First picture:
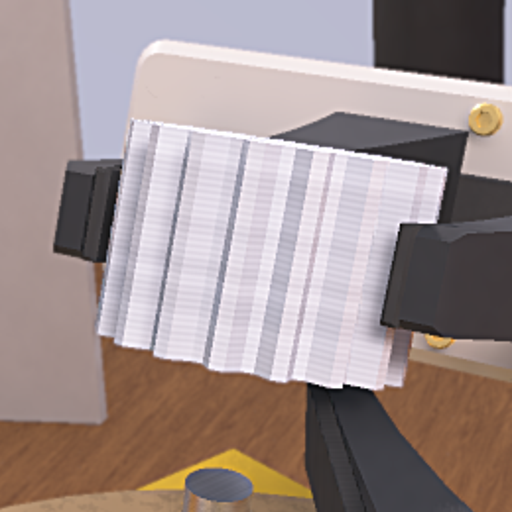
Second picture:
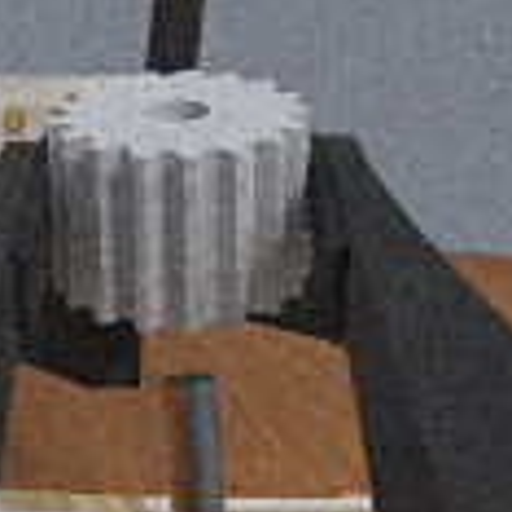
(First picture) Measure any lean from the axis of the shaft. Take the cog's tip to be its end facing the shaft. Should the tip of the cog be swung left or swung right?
It should be swung right.
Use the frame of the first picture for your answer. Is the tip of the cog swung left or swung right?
It's swung left.
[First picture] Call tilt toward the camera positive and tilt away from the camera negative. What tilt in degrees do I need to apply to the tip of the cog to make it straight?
-18°
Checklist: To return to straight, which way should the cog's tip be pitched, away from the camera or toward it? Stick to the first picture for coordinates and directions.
The tip should be pitched 18° away from the camera.
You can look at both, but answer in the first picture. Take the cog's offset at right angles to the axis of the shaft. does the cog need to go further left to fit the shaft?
yes
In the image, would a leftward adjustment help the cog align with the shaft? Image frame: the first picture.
Yes
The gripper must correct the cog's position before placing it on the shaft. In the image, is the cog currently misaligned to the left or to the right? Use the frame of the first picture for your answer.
To the right
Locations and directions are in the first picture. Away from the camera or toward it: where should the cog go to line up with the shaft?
Toward it
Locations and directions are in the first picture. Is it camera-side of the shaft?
No.
